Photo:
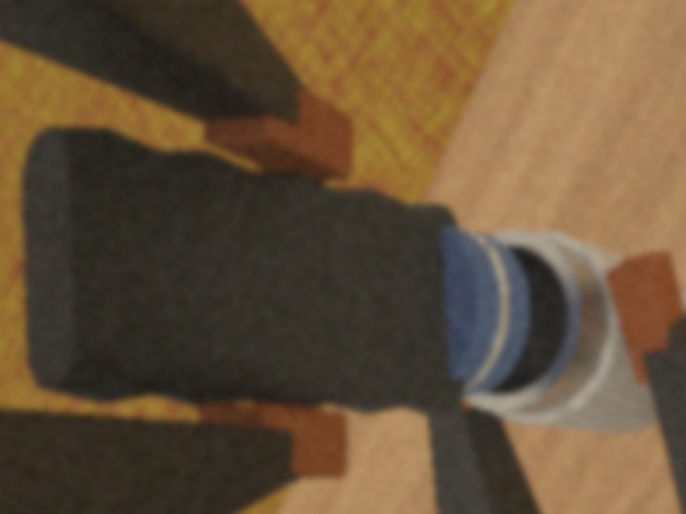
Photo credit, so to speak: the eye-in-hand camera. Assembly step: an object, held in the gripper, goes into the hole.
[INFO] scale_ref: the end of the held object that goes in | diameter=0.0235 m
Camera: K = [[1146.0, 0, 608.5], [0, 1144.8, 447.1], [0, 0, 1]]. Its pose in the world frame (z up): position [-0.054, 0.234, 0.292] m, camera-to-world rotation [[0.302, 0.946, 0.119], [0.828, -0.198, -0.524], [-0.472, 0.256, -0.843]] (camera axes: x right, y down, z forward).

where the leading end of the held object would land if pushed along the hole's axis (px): (531, 329)
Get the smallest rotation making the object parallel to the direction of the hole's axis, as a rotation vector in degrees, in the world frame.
[-10, 0, -3]
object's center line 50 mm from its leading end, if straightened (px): (185, 246)
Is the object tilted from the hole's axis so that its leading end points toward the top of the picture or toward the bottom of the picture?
up
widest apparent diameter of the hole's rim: 153 px
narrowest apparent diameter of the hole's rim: 124 px
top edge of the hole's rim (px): (521, 244)
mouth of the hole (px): (503, 320)
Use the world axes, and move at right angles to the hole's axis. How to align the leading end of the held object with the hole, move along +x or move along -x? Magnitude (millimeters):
-x, 2.7 mm
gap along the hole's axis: 15.0 mm
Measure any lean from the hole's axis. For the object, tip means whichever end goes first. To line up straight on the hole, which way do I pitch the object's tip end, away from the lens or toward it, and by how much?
Away from the lens, 10°
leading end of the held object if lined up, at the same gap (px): (444, 305)
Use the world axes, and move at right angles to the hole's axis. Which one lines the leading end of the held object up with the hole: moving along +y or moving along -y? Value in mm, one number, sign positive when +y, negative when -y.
-4.8
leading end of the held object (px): (473, 315)
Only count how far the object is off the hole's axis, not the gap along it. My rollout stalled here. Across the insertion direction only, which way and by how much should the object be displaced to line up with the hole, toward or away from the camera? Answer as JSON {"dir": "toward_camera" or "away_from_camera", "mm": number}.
{"dir": "away_from_camera", "mm": 5.5}
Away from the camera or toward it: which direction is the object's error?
Toward the camera.
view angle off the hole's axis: 36°
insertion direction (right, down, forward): [0.50, 0.04, 0.87]
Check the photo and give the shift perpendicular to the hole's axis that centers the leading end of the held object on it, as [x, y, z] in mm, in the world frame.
[-2.7, -4.8, -0.6]
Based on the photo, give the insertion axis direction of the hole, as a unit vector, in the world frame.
[0.29, -0.05, -0.95]
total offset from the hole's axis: 5.5 mm
